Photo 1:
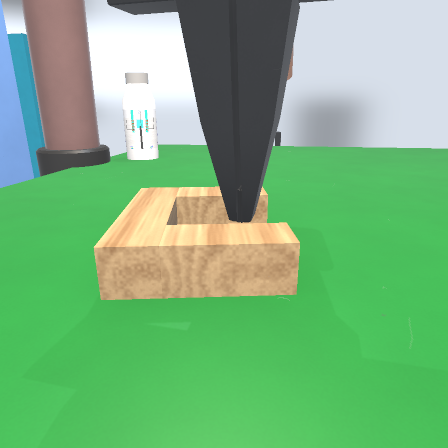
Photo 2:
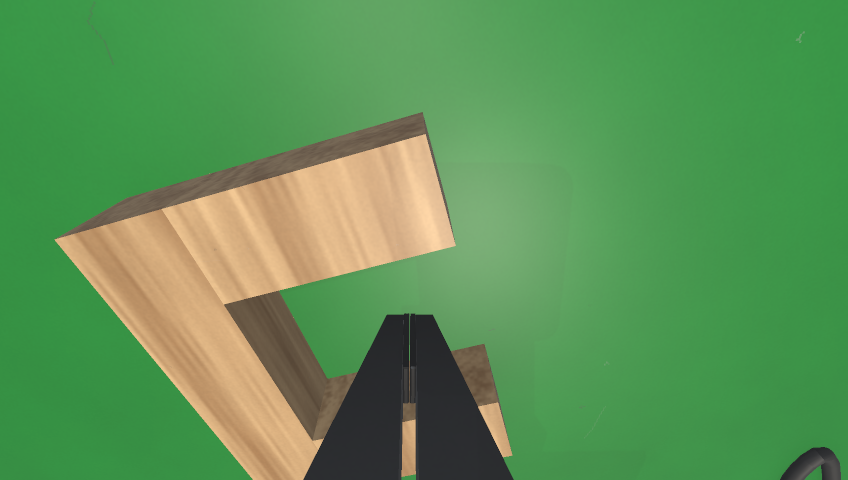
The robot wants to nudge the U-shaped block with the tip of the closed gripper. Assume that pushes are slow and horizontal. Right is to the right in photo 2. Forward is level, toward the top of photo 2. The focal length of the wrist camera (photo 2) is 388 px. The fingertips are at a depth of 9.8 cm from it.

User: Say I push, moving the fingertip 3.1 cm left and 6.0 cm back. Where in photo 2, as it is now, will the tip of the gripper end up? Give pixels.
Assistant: (318, 474)

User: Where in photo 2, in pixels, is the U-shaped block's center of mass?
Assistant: (313, 342)

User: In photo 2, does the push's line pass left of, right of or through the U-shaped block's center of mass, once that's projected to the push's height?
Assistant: Right of it

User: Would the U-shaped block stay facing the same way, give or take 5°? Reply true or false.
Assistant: false

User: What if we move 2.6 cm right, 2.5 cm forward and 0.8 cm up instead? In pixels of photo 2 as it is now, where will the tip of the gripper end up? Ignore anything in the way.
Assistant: (535, 260)

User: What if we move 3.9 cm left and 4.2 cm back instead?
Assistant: (284, 439)

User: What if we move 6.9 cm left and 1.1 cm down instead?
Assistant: (158, 308)

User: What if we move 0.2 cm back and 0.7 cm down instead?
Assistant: (410, 318)

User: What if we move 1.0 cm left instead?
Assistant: (370, 330)
